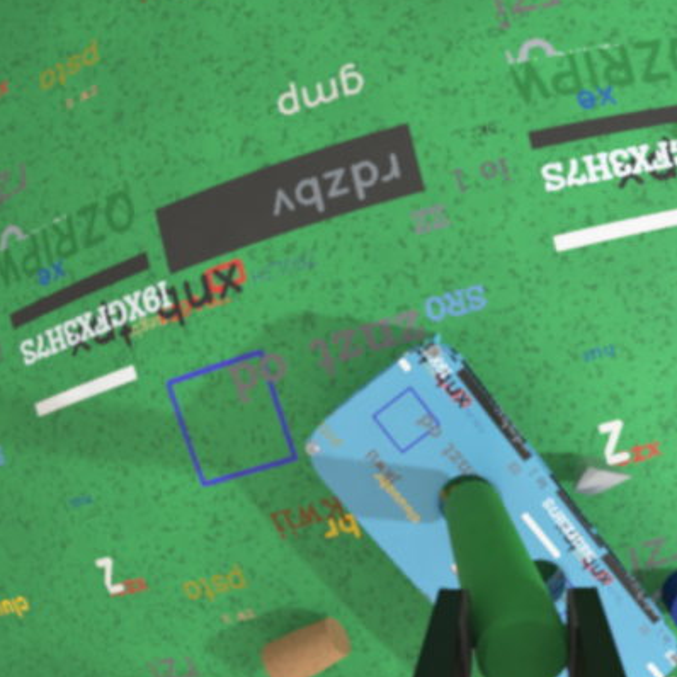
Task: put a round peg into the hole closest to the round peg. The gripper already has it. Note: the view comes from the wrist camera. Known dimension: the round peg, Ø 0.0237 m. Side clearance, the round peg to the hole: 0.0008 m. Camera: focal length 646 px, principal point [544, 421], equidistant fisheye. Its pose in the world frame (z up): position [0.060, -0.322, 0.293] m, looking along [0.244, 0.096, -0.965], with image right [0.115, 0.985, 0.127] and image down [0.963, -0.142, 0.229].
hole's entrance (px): [468, 503]
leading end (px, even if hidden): [473, 507]
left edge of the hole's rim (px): [438, 504]
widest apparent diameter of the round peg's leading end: 49 px
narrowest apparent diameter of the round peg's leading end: 46 px
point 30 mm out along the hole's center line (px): [469, 531]
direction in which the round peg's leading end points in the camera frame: [-0.21, -0.19, 0.96]
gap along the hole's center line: 9.6 mm
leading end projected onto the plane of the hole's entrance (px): [472, 499]
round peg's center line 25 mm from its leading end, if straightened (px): [474, 532]

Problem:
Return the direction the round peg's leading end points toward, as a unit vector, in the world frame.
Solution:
[0.03, -0.09, -1.00]

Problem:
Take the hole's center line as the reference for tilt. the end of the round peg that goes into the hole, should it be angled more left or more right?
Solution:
right

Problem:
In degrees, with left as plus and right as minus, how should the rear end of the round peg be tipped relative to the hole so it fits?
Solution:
+5°

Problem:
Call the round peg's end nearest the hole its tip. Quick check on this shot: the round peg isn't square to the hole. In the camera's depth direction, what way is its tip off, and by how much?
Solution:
Away from the camera, 2°

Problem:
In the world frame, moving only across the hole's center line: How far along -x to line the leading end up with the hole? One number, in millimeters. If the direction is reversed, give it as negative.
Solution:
-1.4
